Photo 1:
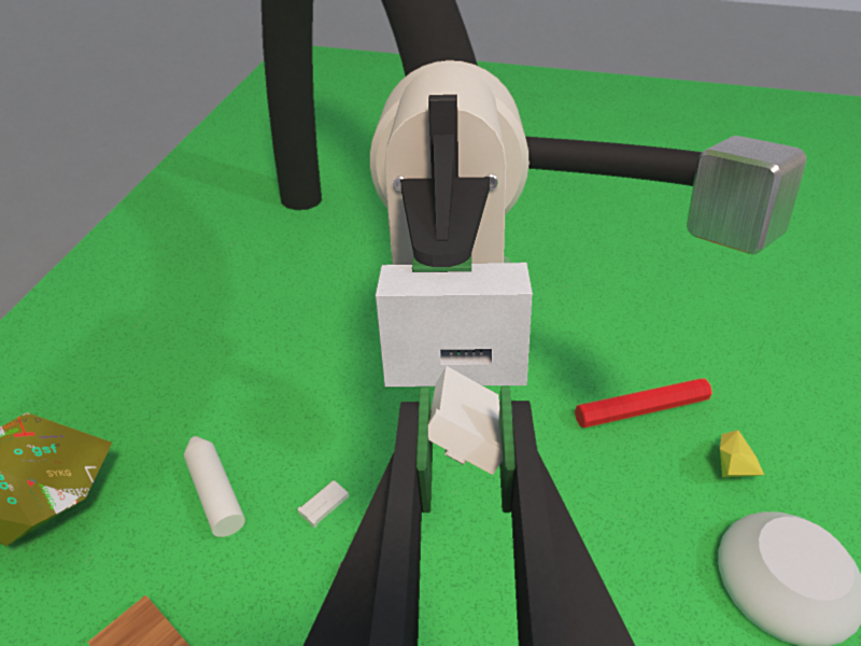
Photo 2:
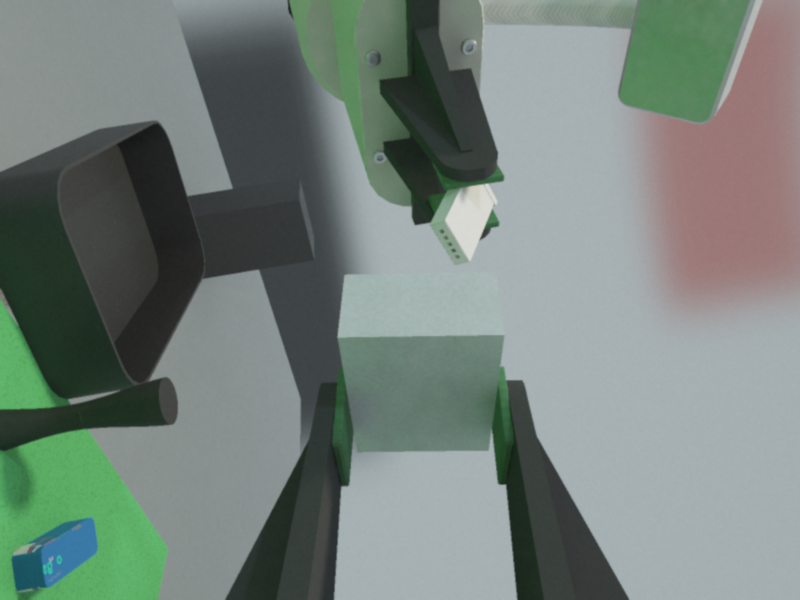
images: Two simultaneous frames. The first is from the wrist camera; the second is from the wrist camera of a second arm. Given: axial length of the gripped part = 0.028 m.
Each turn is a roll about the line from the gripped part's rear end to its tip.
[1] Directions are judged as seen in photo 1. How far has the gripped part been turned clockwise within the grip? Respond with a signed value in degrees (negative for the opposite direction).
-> 31.0
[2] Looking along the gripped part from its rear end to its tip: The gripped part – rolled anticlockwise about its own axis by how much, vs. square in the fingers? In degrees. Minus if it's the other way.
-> -31.0
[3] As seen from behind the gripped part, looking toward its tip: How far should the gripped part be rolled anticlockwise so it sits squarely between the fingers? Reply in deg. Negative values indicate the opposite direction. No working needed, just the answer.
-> 31.0
